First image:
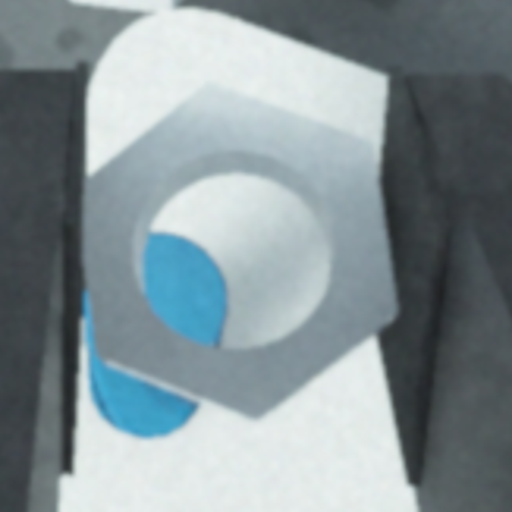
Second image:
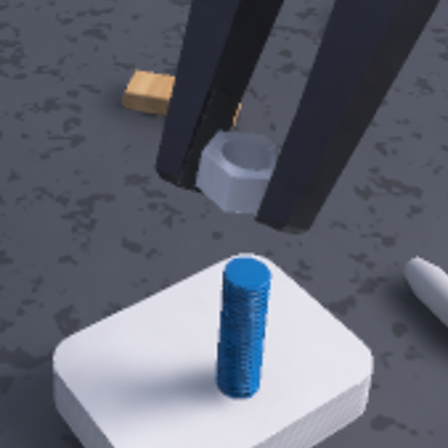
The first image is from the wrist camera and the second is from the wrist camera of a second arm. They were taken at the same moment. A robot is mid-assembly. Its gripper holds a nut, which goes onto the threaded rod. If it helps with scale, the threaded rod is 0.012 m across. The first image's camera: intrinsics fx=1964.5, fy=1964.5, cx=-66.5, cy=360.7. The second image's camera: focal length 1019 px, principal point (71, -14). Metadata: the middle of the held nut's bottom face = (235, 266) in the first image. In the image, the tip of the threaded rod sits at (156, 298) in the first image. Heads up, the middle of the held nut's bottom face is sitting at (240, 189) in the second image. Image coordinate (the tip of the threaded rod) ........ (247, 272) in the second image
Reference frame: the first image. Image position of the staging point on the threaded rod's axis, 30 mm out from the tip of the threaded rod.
(167, 201)
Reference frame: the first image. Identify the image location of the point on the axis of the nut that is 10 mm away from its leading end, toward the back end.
(233, 250)
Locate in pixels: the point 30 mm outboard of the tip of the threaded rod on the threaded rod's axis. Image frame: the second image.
(255, 177)
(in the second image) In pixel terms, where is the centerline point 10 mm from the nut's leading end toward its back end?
(247, 155)
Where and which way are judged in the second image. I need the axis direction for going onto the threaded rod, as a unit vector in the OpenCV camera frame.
[0.02, 0.88, 0.47]
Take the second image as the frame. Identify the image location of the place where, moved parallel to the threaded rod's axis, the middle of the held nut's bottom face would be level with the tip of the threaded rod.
(234, 258)
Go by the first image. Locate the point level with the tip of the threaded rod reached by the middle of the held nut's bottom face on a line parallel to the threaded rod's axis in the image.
(217, 329)
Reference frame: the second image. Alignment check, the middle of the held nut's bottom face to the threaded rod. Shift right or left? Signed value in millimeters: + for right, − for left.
3.4
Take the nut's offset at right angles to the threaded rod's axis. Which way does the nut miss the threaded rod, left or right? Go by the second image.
left
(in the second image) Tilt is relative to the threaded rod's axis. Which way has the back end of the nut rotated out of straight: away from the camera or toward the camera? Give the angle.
Away from the camera, 5°
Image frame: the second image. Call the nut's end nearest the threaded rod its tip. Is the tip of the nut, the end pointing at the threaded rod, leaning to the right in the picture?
No
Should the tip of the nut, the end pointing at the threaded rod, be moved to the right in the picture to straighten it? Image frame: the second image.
Yes
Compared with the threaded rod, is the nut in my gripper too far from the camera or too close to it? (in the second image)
It's too far from the camera.
